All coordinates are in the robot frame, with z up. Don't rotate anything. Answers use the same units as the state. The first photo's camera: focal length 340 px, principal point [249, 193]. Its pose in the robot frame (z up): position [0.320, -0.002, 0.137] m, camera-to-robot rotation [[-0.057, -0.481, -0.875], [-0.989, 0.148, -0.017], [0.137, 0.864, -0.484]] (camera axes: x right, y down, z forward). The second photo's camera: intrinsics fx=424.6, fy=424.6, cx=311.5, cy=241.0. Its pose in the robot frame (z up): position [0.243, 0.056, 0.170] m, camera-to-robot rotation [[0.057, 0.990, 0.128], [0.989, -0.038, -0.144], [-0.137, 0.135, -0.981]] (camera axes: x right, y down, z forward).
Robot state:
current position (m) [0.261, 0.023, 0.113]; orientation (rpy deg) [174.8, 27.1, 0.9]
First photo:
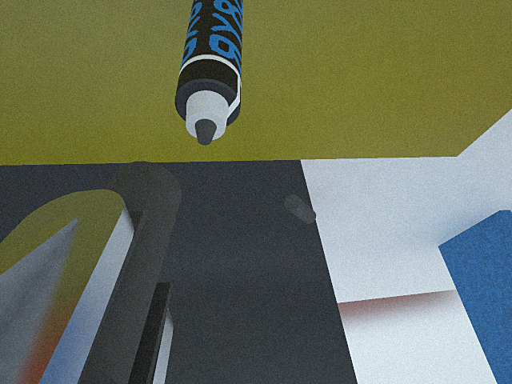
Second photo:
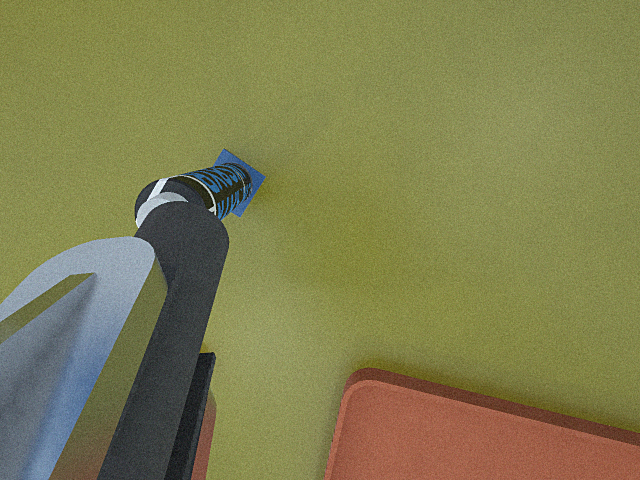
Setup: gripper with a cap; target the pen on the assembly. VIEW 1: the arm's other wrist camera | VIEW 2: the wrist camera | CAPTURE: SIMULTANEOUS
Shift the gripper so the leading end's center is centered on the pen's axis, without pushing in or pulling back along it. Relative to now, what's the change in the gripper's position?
[0.000, -0.012, 0.002]
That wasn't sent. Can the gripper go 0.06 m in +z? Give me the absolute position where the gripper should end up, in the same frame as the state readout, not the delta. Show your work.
Now at [0.261, 0.023, 0.113]
Move by [0.000, 0.000, 0.060]
x: 0.261 + 0.000 = 0.261
y: 0.023 + 0.000 = 0.023
z: 0.113 + 0.060 = 0.173
Answer: [0.261, 0.023, 0.173]
